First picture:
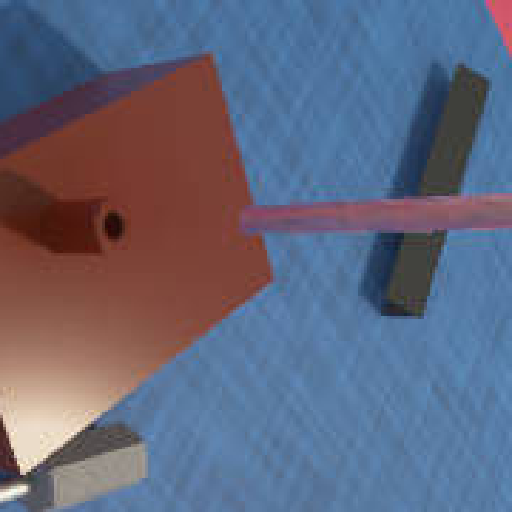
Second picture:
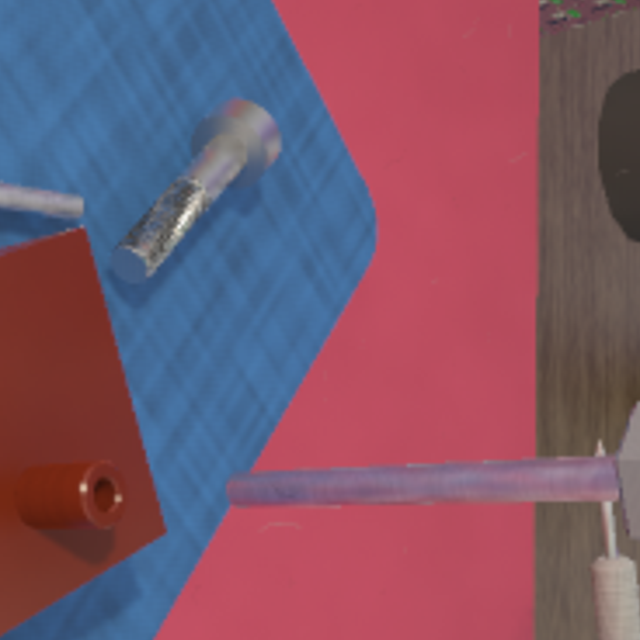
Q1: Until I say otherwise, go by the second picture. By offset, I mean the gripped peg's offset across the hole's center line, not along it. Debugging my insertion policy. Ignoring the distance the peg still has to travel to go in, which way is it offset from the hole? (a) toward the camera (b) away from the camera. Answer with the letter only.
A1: a
